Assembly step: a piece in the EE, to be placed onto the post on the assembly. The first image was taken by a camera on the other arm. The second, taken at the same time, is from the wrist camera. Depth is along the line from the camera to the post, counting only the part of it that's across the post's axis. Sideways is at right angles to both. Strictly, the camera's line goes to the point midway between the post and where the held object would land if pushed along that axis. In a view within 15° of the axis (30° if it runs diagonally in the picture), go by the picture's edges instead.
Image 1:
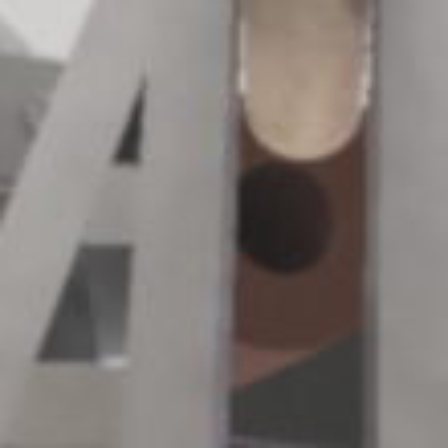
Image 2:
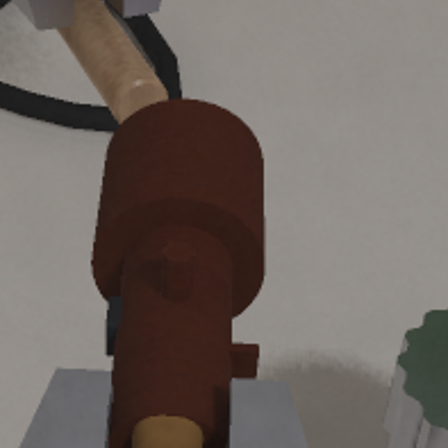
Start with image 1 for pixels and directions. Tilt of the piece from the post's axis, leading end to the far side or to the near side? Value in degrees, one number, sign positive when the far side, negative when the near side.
-1

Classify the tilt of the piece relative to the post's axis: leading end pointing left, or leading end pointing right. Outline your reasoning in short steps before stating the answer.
Leading end at (281, 217)
10 mm back along its center line: (214, 257)
If it were straight, that would be at (281, 262)
The difference has a component of 67.1 px left
At about 16.33 px/mm, that's 67.1 / 16.33 = 4.1 mm
Its back end leans asin(4.1 / 10) = 24° that way, so its leading end points right
So: Right

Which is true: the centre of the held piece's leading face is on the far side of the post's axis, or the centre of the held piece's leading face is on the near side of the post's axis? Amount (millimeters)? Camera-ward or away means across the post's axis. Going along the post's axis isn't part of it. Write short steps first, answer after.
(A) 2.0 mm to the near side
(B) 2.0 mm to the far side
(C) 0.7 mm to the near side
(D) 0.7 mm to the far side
Image 1: leading end at (281, 217), post at (303, 104)
Image 2: leading end at (184, 164), post at (142, 106)
Let g be the gap along the axis, d the offset away from image 1's camera, and s the offset to the right in image 1
s ≈ -1.2 mm
In image 1 it looks 6.5 mm out along the axis: 0.32 g - 0.95 d - 0.01 s = 6.5
In image 2 it looks 7.0 mm out along the axis: 0.62 g + 0.67 d + 0.41 s = 7.0
Solving: g = 14.3 mm, d = -2.0 mm
So: A
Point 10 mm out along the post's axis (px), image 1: (302, 161)
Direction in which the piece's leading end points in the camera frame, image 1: [0.42, -0.37, -0.83]
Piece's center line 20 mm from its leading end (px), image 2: (176, 297)
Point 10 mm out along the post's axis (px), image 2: (177, 157)
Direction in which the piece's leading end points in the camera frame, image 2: [0.05, -0.67, 0.74]
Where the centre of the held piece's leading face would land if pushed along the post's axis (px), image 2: (132, 90)
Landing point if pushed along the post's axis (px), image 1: (281, 142)

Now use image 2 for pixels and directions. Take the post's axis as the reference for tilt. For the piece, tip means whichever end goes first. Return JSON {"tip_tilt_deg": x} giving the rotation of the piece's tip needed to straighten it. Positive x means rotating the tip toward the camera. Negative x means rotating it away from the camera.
{"tip_tilt_deg": 13}

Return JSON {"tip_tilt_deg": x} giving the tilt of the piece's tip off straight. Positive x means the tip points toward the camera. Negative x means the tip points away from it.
{"tip_tilt_deg": -13}
